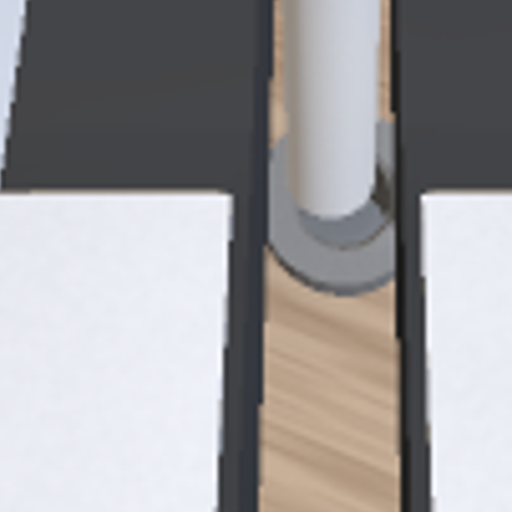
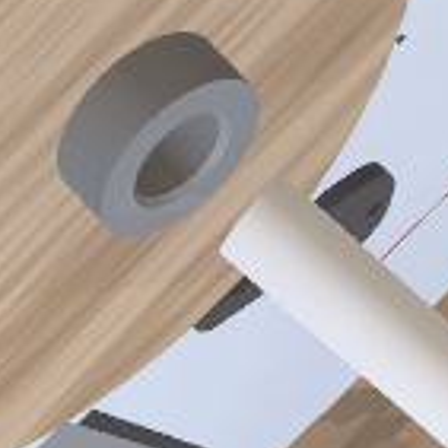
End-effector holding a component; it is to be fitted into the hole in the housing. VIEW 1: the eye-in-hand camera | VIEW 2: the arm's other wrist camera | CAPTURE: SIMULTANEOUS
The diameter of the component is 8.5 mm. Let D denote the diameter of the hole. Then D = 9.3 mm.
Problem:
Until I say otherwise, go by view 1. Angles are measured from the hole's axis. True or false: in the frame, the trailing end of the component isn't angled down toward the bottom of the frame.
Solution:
True
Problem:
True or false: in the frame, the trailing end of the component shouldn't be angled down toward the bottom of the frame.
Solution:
False
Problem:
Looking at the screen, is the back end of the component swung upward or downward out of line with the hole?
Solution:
upward
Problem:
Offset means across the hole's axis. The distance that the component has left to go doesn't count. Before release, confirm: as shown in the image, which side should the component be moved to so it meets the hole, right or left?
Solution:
Right
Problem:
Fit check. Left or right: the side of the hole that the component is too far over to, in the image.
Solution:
Left
